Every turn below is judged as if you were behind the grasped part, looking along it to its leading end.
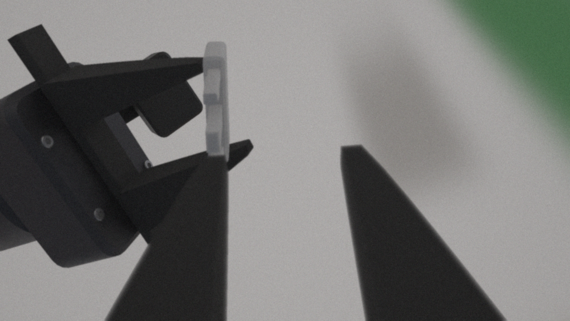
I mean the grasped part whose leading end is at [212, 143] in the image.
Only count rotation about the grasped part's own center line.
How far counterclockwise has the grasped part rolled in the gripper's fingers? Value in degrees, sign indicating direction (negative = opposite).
27
